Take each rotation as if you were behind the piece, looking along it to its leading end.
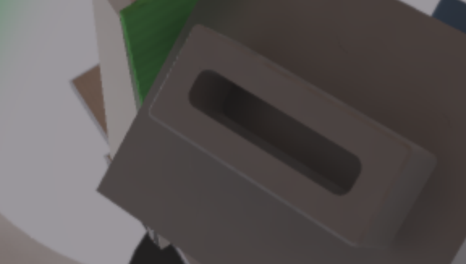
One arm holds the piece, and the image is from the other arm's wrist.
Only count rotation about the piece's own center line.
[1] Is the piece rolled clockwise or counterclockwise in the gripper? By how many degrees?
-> Clockwise, 25.0 deg

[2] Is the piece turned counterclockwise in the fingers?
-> No
